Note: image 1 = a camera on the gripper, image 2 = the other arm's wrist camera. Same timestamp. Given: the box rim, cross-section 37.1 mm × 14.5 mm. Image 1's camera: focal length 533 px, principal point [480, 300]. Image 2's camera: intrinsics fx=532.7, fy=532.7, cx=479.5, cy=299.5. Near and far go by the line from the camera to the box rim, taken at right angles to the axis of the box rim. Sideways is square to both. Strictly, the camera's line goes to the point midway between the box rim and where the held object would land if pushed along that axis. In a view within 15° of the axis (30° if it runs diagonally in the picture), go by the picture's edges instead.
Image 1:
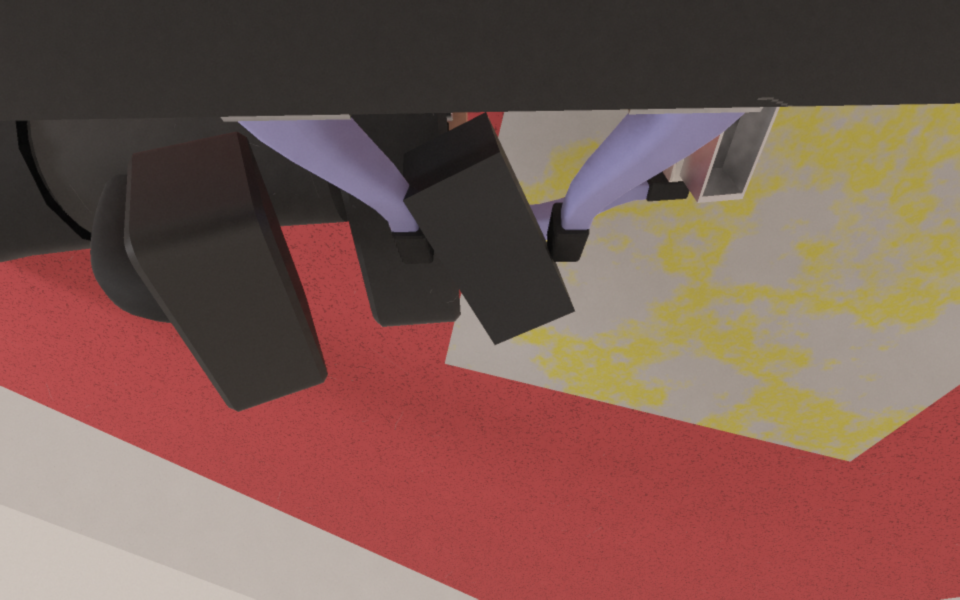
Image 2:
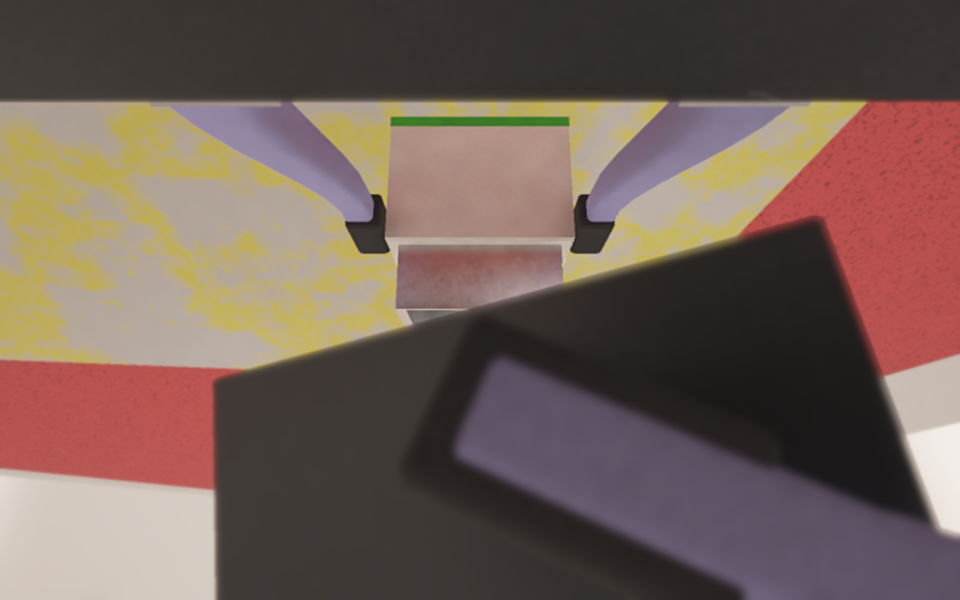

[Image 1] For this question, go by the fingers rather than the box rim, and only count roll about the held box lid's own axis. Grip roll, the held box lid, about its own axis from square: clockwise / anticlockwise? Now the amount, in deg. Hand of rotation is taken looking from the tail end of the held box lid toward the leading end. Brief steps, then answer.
Across its leading end, its midline runs from [447, 227] to [523, 191]
Square in the fingers, that would run from [442, 212] to [526, 206]
So it's rolled about 24° anticlockwise
Final answer: Anticlockwise, 24°
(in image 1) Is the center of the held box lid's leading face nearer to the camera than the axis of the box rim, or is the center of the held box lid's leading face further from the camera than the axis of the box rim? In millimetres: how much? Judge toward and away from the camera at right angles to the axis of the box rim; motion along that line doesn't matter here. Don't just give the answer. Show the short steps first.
Image 1: leading end at [484, 209], box rim at [739, 147]
Image 2: leading end at [507, 335], box rim at [480, 317]
Let g be the gap along the axis, d the offset away from image 1's camera, and s the offset to the right in image 1
s ≈ -63.6 mm
In image 1 it looks -26.6 mm out along the axis: 0.68 g + 0.7 d + 0.19 s = -26.6
In image 2 it looks 1.5 mm out along the axis: 0.97 g + 0.13 d + 0.22 s = 1.5
Solving: g = 21.6 mm, d = -41.7 mm
Final answer: Nearer, 41.7 mm
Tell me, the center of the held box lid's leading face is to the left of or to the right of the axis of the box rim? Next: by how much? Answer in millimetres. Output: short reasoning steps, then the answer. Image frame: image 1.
Leading end at [484, 209], box rim at [739, 147]
Gap along the axis ≈ 21.8 mm
Pushed straight on, it lands at [475, 161]
Its miss has a component of 240.6 px to the left
Scale that way ≈ 3.78 px/mm
Offset = 240.6 / 3.78 = 63.7 mm
Final answer: Left, 63.7 mm
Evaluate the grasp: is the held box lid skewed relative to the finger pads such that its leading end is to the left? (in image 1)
Yes
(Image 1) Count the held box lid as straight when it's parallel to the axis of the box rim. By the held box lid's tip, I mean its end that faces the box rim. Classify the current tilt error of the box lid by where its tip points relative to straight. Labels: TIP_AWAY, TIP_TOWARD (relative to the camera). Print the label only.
TIP_AWAY
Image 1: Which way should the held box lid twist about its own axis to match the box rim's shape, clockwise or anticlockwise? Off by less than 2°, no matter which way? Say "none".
Clockwise
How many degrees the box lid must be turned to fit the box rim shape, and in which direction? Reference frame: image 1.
23° clockwise
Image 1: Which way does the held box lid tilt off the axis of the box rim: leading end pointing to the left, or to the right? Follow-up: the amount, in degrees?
Left, 4°
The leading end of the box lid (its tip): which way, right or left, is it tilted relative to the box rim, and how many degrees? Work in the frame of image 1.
Left, 4°
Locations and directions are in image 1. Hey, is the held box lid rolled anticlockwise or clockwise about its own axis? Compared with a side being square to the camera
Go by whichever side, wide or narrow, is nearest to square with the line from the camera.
Anticlockwise
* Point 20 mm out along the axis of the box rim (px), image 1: [774, 187]
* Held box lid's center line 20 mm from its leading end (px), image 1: [495, 253]
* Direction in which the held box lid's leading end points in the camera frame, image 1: [-0.10, -0.60, 0.79]
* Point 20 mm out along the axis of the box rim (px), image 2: [480, 405]
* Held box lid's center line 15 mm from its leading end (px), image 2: [541, 526]
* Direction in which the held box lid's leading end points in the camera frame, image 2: [-0.16, -0.94, 0.29]
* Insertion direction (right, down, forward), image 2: [0.00, -0.96, 0.29]
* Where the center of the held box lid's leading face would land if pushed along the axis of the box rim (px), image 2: [504, 112]
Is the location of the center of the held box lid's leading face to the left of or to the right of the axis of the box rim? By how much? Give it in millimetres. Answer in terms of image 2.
Right, 3.4 mm
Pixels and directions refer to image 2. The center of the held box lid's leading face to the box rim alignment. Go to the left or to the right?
Left
